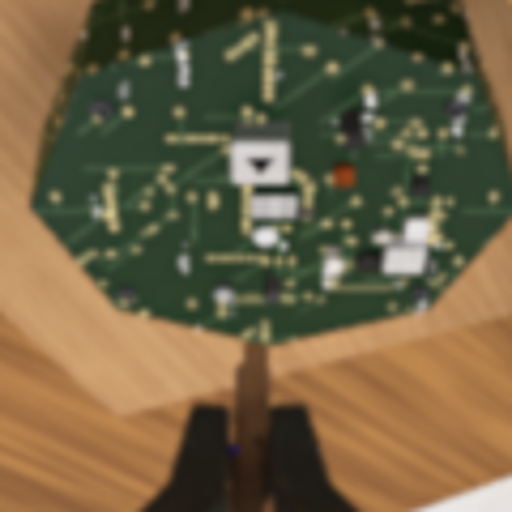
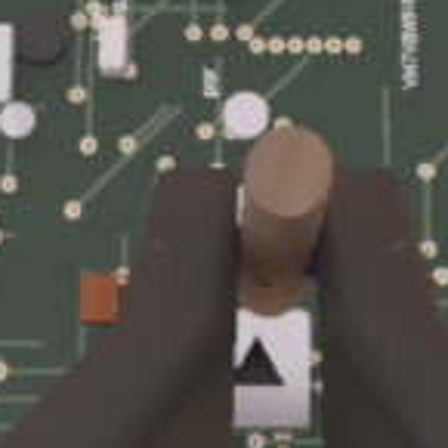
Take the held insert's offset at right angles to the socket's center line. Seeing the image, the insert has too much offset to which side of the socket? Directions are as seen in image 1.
The left

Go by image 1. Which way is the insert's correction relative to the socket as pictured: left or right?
Right

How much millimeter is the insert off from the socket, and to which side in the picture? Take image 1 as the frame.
1.4 mm to the left

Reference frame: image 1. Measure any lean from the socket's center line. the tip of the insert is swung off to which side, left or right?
right

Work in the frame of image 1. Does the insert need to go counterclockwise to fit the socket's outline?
Yes
